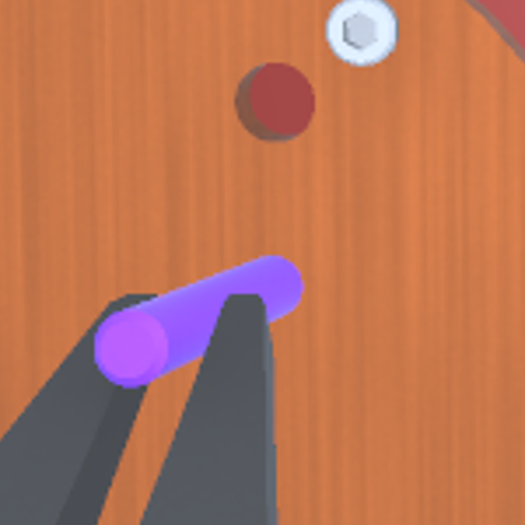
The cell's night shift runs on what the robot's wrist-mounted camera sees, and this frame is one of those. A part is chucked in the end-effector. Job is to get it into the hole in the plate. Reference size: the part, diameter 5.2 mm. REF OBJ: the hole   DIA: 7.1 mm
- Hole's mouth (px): x=275, y=102
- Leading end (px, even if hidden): x=274, y=285
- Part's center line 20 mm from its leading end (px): x=184, y=324
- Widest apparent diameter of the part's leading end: 46 px
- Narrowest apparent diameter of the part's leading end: 45 px
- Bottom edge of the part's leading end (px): x=273, y=308
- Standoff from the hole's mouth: 10 mm
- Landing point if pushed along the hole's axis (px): x=307, y=259
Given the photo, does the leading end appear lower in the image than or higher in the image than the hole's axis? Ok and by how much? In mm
14 mm lower
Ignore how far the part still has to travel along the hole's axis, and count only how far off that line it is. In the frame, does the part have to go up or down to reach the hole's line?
It has to go up in the frame.
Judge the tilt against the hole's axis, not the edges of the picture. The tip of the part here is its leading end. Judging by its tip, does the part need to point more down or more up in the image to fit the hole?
up
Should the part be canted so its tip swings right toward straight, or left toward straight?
Left
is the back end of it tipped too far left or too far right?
left
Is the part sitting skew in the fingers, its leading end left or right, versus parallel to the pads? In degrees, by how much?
4 degrees right
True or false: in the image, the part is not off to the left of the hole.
True
